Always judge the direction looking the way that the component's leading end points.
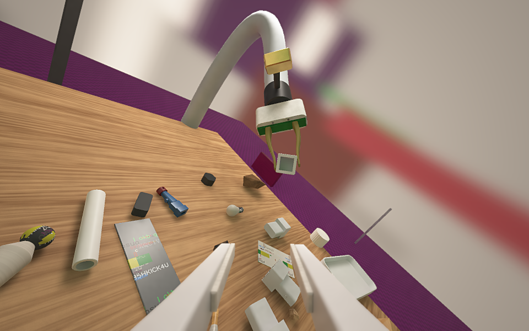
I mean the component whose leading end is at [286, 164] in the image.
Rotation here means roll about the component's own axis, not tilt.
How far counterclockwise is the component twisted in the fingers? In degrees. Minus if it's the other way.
18

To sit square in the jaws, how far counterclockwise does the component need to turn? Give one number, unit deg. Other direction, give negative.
-18
